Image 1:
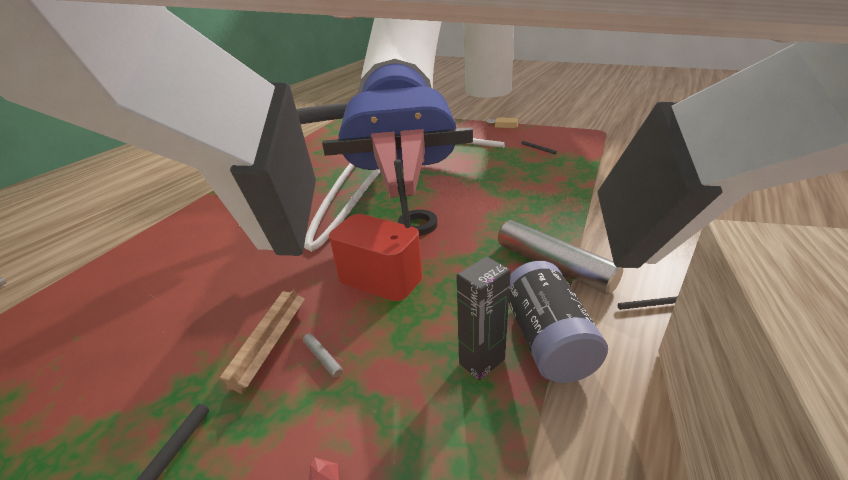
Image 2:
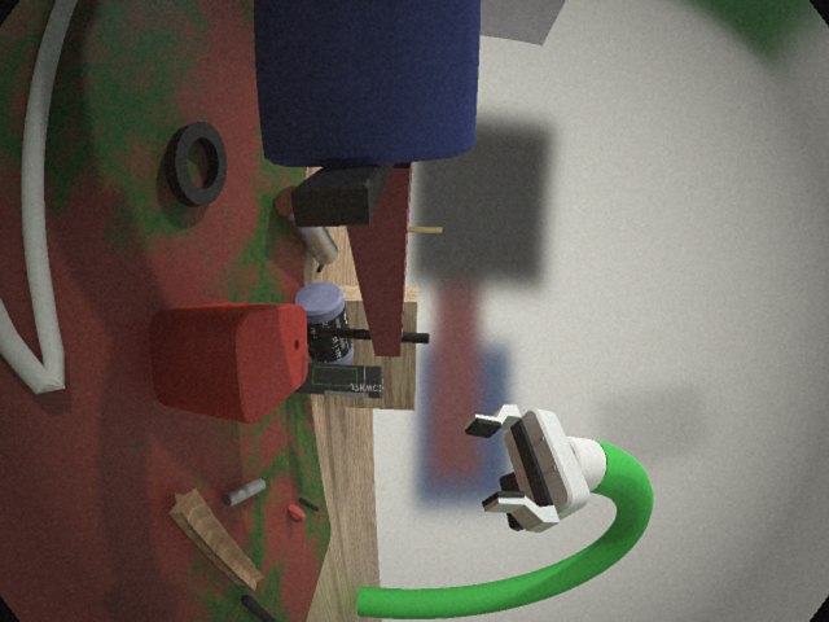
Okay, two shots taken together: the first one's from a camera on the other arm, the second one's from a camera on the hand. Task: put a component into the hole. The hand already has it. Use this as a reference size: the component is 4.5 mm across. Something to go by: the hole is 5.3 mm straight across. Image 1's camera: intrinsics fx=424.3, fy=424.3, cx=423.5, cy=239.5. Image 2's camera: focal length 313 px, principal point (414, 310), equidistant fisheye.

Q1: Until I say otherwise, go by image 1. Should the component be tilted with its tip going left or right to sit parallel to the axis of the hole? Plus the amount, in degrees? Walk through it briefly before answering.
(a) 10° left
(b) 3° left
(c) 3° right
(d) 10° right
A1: Tip at (407, 227)
30 mm back along its center line: (401, 187)
If it were straight, that would be at (403, 187)
The difference has a component of 2.4 px left
At about 1.56 px/mm, that's 2.4 / 1.56 = 1.5 mm
Its back end leans asin(1.5 / 30) = 3° that way, so its tip points right
Answer: b

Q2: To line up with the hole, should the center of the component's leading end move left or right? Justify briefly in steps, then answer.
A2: Tip at (407, 227), hole at (393, 237)
Gap along the axis ≈ 7.5 mm
Pushed straight in, it lands at (408, 236)
Its miss has a component of 15.1 px right
Scale that way ≈ 1.45 px/mm
Offset = 15.1 / 1.45 = 10.4 mm
Answer: left
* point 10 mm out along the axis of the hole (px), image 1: (392, 224)
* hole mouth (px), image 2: (297, 345)
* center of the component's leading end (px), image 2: (319, 331)
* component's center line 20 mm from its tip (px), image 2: (362, 334)
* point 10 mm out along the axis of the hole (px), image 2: (318, 346)
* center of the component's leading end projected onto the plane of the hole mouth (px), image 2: (304, 330)
